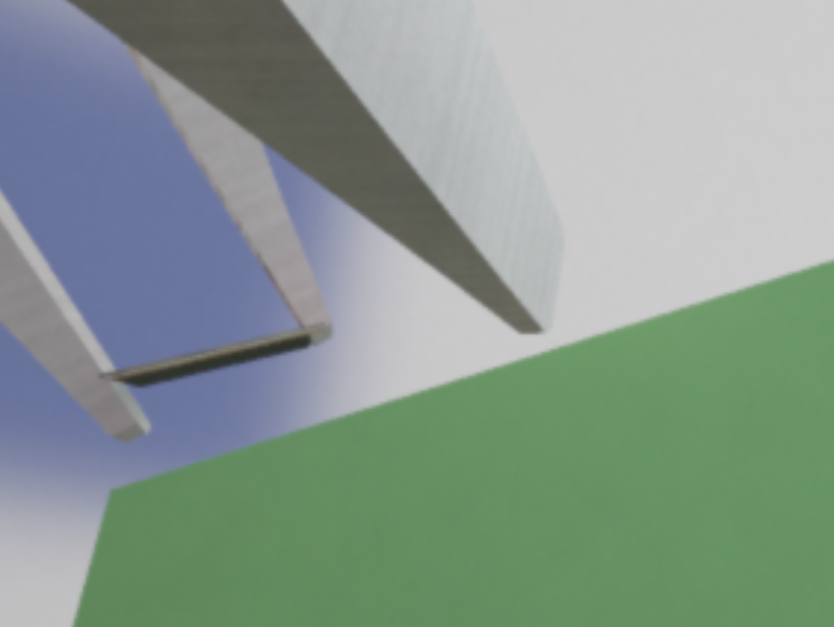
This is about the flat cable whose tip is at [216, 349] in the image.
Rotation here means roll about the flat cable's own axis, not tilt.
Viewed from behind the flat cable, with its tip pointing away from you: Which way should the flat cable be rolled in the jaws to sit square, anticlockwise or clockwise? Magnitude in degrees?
clockwise, 15°
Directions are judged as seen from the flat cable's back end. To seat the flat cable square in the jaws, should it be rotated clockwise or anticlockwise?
clockwise
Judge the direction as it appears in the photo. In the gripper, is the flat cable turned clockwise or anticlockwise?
clockwise
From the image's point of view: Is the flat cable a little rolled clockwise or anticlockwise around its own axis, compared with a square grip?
clockwise
